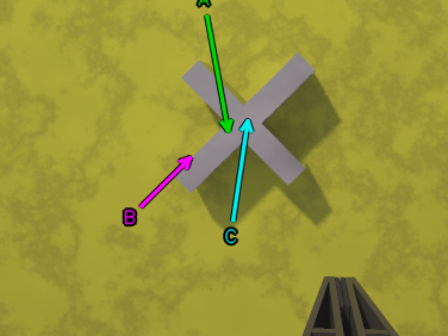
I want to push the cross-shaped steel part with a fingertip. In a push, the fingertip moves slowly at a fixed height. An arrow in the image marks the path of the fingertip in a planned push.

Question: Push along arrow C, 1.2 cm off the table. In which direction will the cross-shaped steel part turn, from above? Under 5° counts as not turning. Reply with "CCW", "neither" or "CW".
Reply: neither
